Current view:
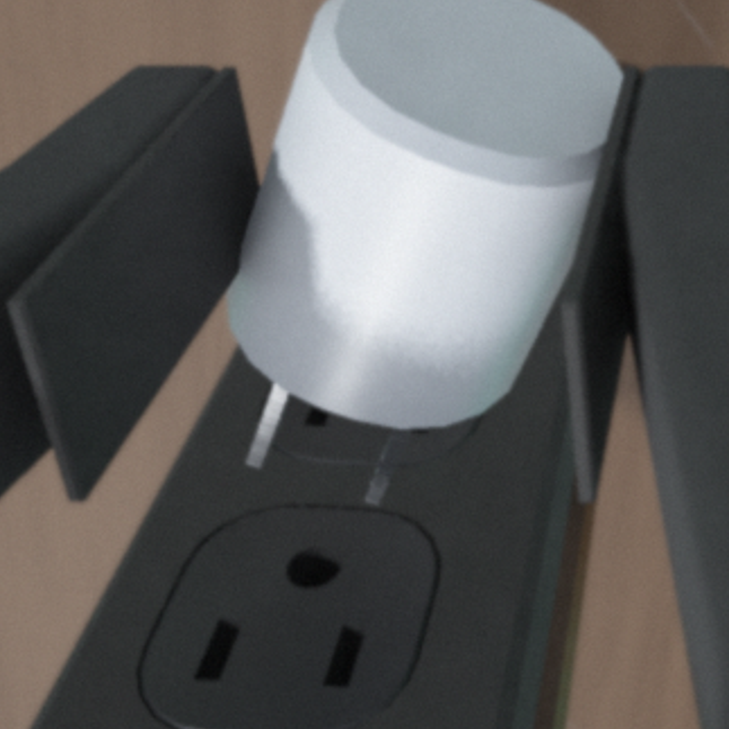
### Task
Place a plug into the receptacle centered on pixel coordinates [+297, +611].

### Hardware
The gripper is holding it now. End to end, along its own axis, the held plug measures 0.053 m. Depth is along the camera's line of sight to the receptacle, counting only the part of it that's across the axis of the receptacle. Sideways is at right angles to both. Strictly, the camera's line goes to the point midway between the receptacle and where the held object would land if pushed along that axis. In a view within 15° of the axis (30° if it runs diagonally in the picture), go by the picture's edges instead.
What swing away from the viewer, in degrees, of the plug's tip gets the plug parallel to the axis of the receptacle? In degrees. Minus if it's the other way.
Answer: -11

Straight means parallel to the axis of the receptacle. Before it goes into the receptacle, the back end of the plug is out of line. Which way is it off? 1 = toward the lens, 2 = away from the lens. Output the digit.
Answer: 1

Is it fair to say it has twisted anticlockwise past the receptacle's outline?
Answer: No

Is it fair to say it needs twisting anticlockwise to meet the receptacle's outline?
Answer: Yes

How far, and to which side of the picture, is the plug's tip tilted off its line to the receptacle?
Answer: 16° to the left

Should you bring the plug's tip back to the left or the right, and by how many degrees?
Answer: The right, 16°

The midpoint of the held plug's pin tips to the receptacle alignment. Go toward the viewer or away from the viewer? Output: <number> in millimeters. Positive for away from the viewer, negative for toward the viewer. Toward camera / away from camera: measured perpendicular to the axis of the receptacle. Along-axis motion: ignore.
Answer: -12.0

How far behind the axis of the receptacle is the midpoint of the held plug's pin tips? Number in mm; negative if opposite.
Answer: 12.0

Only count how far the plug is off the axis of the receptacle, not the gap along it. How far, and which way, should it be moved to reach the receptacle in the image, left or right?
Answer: 5.2 mm left

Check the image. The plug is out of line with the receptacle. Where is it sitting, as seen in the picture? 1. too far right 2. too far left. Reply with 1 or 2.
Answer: 1

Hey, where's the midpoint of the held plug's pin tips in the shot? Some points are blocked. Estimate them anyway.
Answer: [337, 428]

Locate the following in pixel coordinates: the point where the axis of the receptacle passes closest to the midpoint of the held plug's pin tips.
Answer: [290, 517]

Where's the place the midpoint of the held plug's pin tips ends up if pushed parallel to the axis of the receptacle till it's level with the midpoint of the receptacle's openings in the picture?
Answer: [342, 518]

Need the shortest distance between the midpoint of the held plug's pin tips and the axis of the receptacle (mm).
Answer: 13.1

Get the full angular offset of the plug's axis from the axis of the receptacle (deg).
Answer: 19
